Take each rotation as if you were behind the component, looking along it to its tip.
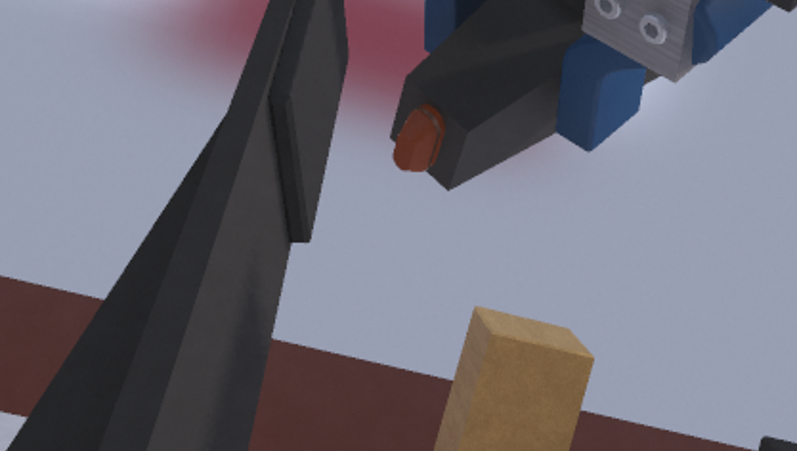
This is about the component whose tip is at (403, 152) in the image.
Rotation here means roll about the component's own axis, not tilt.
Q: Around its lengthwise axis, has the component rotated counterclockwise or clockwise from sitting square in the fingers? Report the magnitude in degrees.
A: Counterclockwise, 13 degrees
